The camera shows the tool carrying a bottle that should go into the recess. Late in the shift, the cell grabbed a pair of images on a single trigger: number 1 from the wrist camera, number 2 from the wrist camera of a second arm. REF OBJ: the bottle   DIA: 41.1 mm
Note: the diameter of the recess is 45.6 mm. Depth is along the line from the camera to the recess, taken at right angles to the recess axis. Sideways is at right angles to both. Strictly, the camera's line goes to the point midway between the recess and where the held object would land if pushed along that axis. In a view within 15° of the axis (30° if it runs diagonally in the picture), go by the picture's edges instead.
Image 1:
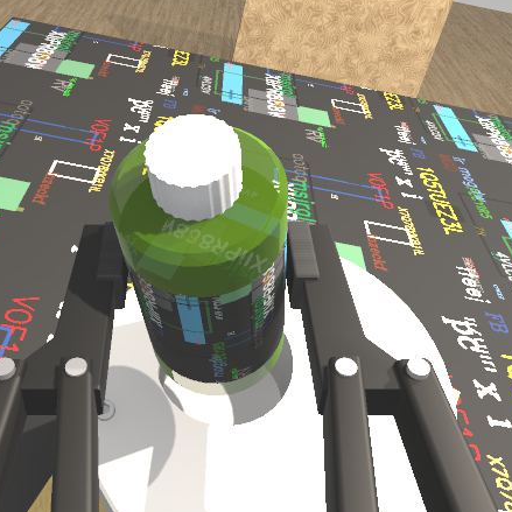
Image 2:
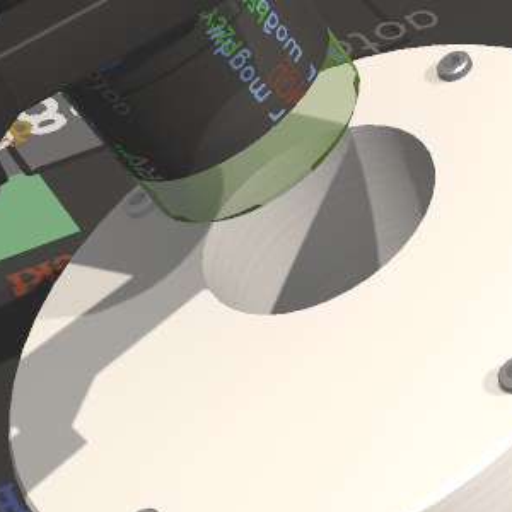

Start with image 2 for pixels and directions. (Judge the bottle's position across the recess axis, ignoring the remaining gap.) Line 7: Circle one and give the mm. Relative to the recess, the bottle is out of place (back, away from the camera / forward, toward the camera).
Back, away from the camera, 2.6 mm

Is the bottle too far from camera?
Yes

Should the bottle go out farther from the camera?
No

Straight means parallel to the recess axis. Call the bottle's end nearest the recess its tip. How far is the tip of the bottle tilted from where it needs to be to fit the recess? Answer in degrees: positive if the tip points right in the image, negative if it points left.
+3°

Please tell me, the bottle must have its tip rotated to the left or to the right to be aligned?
To the left.

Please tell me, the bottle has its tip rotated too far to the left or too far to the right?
Too far to the right.

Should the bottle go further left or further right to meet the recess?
right

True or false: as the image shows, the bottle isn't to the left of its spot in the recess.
False

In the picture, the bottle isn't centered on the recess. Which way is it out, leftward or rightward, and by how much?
Leftward, 0.8 mm

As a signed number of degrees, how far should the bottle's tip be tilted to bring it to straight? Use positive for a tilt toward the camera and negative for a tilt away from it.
-5°
